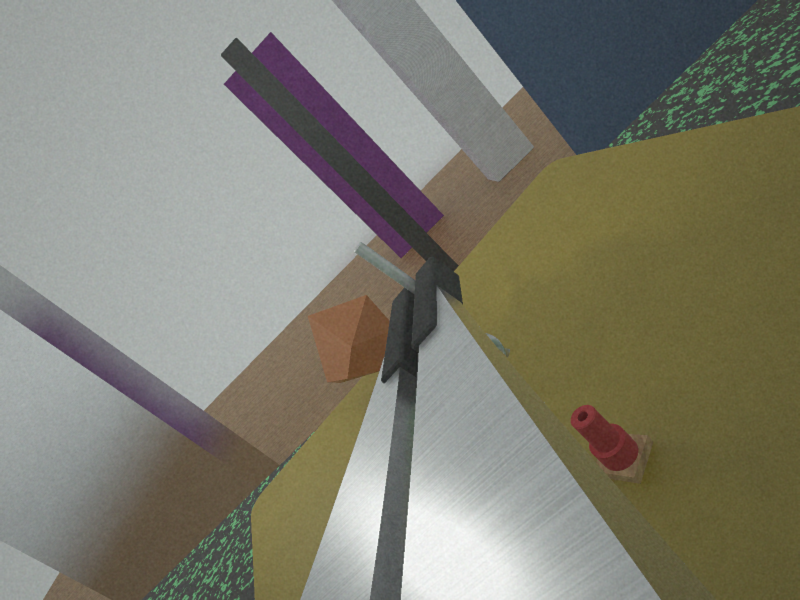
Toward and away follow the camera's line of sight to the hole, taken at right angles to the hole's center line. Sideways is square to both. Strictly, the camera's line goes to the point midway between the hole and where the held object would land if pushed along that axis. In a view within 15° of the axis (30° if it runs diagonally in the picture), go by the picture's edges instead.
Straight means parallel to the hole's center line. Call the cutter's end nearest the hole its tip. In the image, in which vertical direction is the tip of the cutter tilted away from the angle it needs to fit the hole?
Up
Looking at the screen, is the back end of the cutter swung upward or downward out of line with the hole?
downward
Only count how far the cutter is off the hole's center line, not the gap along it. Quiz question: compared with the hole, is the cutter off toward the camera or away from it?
Toward it
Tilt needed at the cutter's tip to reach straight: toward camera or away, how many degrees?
Away, 5°
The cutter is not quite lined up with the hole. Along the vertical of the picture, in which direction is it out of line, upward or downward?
Downward
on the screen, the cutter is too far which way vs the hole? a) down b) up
a
